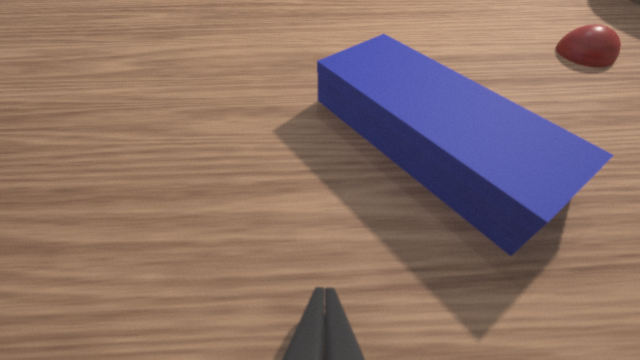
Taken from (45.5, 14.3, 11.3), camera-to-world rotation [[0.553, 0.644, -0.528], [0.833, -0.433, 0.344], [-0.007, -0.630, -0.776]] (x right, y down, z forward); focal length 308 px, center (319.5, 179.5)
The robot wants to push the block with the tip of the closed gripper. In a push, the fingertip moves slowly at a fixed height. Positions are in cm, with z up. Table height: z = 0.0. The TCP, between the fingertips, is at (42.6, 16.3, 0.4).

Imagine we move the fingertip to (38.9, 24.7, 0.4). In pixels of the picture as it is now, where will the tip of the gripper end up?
(420, 141)

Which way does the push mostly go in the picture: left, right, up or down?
up

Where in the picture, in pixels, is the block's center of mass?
(434, 122)

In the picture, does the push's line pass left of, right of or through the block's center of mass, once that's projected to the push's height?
Through it

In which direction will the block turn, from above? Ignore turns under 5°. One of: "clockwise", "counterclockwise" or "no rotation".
no rotation
